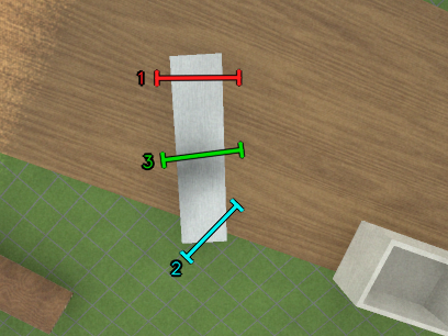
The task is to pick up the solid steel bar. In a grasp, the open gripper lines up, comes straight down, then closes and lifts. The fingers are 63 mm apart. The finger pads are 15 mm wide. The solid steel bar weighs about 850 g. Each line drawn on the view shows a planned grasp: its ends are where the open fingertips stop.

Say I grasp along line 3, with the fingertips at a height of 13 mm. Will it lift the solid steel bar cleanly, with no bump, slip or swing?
Yes
